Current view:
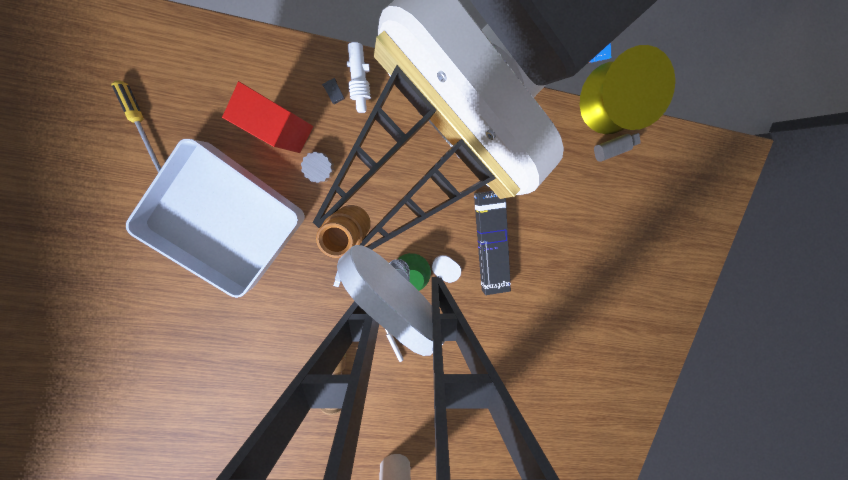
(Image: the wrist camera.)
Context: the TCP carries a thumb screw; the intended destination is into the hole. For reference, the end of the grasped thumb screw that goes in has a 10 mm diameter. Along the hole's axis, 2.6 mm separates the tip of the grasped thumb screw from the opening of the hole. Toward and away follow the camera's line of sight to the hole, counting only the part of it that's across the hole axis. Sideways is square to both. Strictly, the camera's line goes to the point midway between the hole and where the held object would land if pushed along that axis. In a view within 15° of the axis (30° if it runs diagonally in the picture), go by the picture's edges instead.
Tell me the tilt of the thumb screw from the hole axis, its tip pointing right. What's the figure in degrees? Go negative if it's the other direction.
-1

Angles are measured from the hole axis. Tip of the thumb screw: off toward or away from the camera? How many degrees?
Away, 5°

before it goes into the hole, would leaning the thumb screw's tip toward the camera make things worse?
no

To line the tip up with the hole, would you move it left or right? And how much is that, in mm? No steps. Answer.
28.7 mm left

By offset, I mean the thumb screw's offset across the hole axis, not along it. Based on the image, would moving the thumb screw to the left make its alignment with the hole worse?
No
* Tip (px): [397, 269]
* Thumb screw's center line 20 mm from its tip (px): [395, 289]
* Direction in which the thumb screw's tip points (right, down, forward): [-0.06, -0.24, 0.97]
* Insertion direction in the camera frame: [0.01, -0.31, 0.95]
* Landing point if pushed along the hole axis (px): [398, 267]
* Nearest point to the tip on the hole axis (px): [332, 242]
